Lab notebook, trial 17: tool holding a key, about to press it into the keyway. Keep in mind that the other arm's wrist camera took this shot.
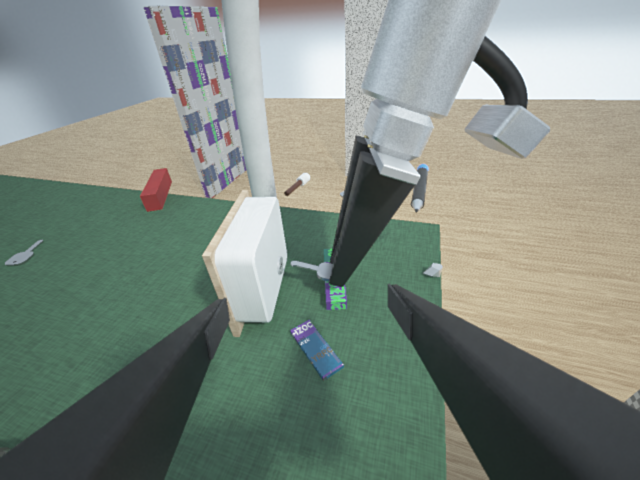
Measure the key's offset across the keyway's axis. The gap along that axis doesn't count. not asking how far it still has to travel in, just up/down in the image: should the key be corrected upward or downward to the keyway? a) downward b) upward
a
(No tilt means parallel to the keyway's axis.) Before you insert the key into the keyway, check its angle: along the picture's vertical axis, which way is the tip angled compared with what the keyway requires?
Up
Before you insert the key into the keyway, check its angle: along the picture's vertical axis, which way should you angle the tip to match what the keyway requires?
Down
